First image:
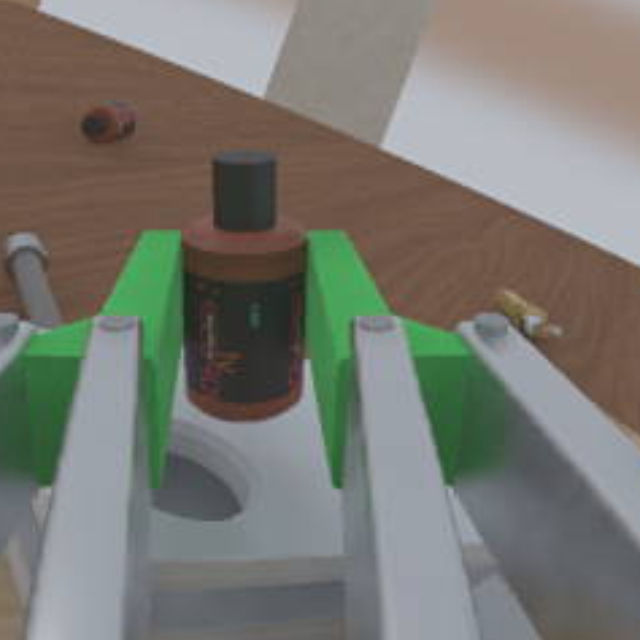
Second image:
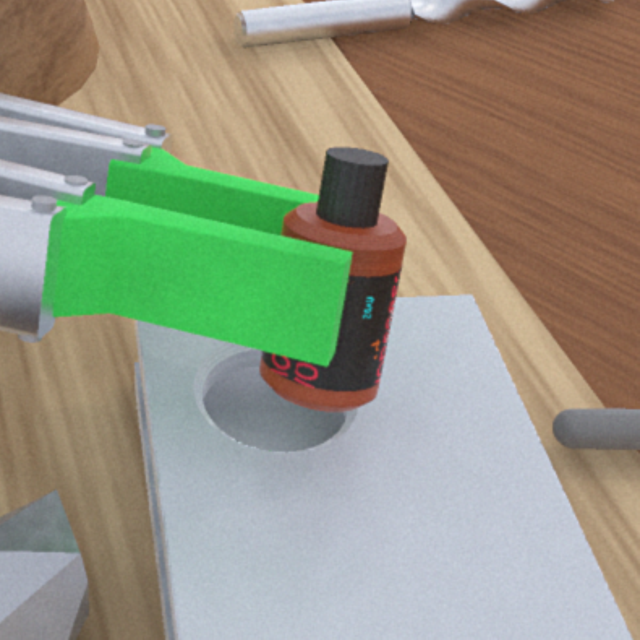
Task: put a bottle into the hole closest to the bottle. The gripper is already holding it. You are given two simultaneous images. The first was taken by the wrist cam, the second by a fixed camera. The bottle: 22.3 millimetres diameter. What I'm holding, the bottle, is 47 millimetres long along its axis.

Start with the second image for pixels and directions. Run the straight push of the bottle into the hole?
Not yet. Swing the bottle's tail end 3° left and 19° closer to the camera, pivoting on its lower end. Shift the bottle 7.8 mm left and 10.2 mm farther from the camera. Then guide it straight in.
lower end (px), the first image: (244, 399)
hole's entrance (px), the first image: (179, 463)
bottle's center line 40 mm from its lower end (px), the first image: (244, 194)
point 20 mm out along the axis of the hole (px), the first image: (213, 372)
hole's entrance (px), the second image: (275, 391)
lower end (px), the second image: (316, 388)
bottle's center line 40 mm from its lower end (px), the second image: (351, 190)
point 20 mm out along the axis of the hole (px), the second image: (282, 317)
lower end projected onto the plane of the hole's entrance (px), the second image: (311, 433)
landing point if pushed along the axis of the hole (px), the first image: (223, 450)
